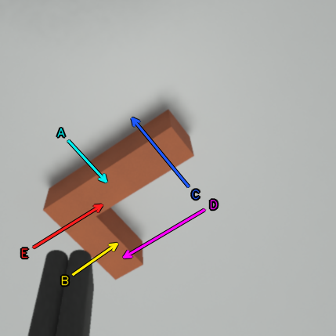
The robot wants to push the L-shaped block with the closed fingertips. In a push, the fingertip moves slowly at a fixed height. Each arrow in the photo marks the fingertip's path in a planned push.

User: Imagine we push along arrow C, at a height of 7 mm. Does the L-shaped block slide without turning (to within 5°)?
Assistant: No.
